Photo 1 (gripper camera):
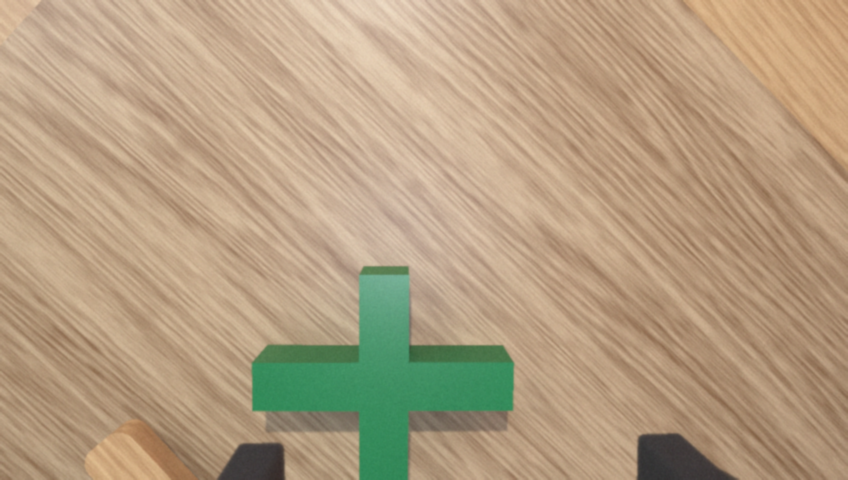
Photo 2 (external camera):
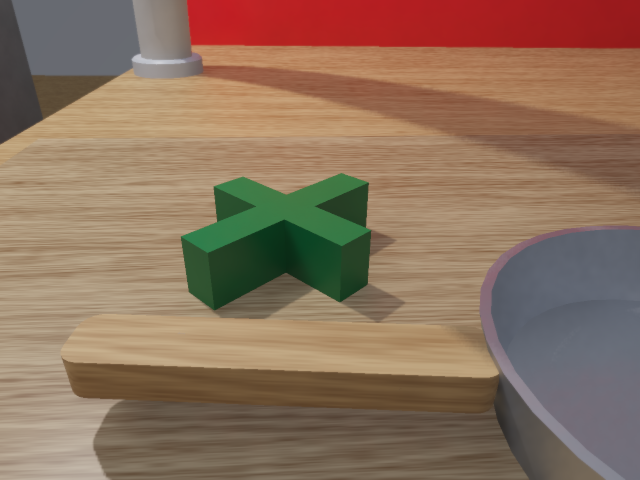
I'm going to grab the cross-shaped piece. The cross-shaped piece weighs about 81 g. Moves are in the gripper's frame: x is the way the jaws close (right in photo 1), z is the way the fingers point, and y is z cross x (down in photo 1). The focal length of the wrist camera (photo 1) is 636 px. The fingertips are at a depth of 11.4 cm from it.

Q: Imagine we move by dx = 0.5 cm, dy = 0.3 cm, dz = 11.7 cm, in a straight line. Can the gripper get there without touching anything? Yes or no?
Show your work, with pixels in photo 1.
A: Path of the gripper's tip: (462, 469) to (444, 334)
Height above the table: 15.8 cm to 4.1 cm
Nothing is in the way.
Answer: Yes
